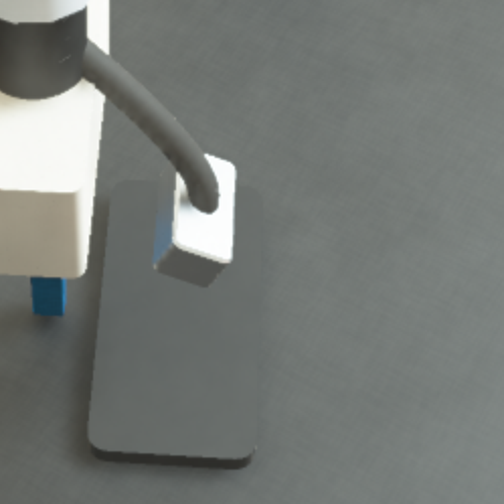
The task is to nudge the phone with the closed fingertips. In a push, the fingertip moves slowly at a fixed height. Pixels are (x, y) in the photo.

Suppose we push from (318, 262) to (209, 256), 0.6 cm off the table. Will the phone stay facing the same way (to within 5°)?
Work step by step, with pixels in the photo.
In the photo, it goes mostly left.
The center of mass is at (179, 316).
The push's line passes above the center of mass.
Pushing left, above the center of mass, turns it counterclockwise.
Answer: No
